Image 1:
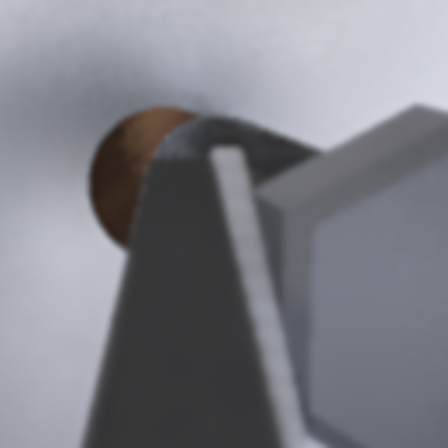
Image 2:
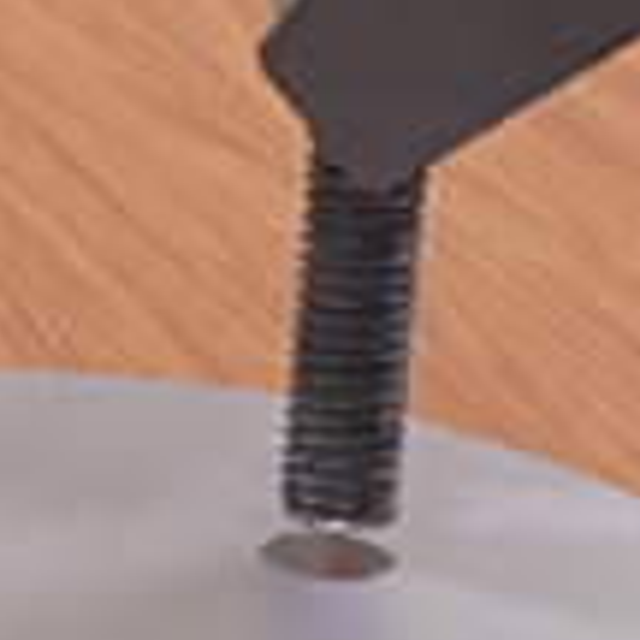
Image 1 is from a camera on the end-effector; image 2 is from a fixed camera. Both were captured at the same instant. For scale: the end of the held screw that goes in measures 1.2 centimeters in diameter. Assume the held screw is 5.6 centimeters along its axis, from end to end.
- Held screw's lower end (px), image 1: x=216, y=186
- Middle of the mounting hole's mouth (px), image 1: x=165, y=185
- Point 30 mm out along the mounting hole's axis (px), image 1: x=252, y=251
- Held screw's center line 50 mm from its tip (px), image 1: x=426, y=302
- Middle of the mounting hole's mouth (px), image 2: x=328, y=556
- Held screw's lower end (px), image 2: x=338, y=513
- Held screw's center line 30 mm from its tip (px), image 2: x=363, y=208
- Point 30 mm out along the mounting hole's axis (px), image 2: x=358, y=252
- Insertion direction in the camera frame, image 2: [-0.09, 0.96, 0.25]
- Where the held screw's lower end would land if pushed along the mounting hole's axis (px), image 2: x=335, y=543
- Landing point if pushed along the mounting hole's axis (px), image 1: x=208, y=180

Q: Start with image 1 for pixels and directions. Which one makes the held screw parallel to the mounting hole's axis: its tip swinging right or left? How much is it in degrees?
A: Right, 1 degree

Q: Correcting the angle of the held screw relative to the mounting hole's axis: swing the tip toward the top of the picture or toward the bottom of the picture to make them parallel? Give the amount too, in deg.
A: Up, 1 degree

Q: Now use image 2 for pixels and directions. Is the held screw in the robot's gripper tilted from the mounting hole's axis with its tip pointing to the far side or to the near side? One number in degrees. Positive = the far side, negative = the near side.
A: -1
